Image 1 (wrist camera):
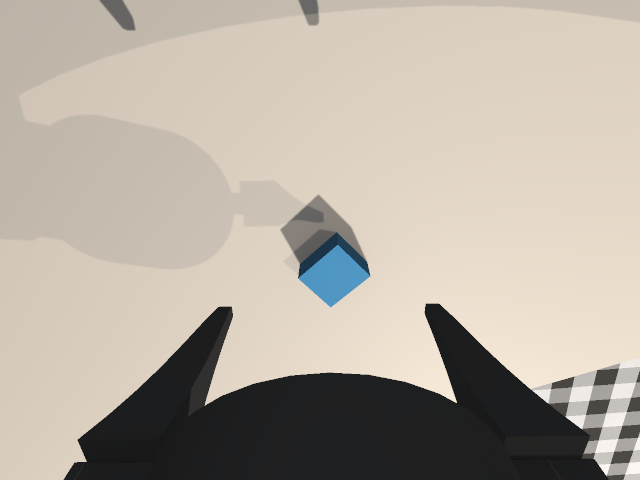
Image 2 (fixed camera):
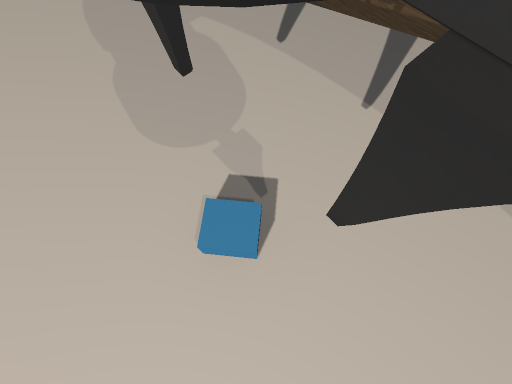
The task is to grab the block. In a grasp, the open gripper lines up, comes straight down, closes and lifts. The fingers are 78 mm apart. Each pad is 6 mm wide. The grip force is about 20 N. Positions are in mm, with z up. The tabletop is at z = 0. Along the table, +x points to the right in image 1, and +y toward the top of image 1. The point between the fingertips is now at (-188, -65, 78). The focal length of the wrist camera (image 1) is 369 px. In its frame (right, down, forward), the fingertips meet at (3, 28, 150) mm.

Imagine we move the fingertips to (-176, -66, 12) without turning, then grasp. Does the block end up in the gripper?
No.

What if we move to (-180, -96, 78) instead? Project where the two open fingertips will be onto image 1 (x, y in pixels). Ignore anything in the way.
(258, 369) and (436, 367)

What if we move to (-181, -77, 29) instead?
(268, 277) and (413, 274)
